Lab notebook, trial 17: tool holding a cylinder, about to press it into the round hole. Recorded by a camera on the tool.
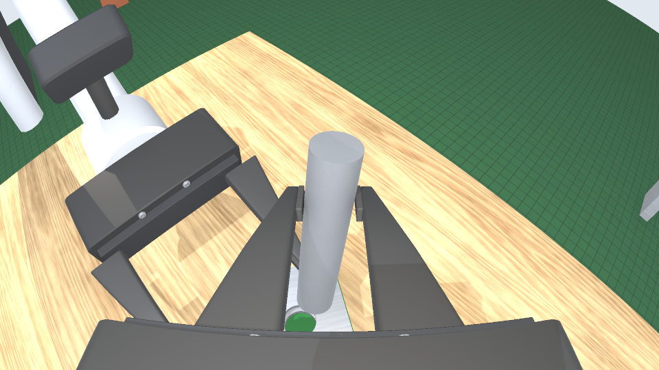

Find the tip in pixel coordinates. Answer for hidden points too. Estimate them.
(314,298)
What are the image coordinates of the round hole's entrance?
(299,321)
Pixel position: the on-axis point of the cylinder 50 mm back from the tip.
(322,245)
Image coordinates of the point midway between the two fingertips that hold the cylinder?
(329,191)
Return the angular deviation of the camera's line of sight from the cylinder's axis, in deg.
31.3 degrees
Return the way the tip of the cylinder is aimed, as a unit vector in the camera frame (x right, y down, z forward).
[-0.10, 0.75, 0.65]
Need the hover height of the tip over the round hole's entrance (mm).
23.2 mm
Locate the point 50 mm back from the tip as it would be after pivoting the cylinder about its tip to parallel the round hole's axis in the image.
(311,264)
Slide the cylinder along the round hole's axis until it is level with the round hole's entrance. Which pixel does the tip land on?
(316,310)
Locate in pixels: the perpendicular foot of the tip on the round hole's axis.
(296,310)
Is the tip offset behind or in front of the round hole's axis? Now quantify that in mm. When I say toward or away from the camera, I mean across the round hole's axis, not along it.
behind, 5.3 mm
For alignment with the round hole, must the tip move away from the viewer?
no
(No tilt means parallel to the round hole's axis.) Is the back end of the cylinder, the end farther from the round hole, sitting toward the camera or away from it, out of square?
Away from it
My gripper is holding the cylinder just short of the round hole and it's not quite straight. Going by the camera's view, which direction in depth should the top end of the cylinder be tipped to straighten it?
Toward the camera
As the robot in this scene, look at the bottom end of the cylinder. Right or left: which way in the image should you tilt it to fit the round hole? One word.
right
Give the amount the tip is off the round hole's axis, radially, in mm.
13.0 mm
